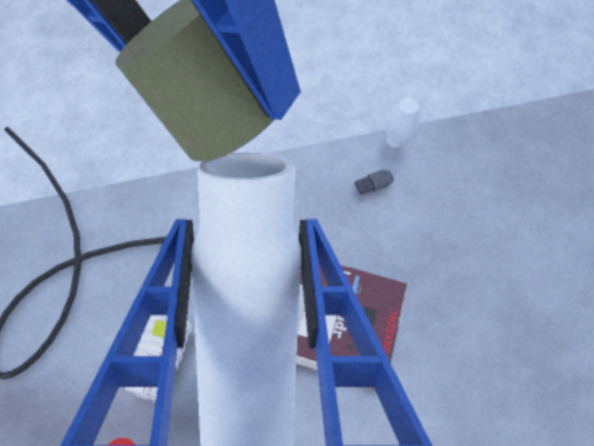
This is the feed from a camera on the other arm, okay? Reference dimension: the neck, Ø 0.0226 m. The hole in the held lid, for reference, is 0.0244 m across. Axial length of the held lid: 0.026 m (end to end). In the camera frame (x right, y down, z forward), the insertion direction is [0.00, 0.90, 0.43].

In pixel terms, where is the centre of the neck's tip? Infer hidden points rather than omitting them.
[246, 165]

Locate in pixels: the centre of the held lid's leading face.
[237, 120]

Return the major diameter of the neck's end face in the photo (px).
94

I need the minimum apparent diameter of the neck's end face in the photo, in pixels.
28

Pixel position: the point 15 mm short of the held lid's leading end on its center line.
[200, 66]

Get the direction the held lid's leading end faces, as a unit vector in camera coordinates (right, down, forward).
[0.53, 0.66, 0.54]

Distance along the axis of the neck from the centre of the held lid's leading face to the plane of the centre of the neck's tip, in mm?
9.2 mm

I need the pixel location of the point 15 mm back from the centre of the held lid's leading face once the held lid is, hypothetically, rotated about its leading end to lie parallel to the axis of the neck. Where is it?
[237, 52]

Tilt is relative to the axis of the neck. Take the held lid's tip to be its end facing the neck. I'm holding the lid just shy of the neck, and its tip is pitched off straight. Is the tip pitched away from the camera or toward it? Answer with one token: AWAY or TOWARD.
AWAY

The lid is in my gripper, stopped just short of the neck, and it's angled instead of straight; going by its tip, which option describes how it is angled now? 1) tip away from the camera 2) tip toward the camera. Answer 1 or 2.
1

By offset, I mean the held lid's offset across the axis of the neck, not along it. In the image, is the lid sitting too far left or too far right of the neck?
Left

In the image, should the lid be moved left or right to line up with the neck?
Right

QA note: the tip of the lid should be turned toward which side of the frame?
Left

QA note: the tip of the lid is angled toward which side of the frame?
Right

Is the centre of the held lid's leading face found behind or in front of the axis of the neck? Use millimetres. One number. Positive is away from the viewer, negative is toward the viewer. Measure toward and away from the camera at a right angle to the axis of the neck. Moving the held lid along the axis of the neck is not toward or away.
4.6

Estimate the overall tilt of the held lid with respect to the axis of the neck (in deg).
35
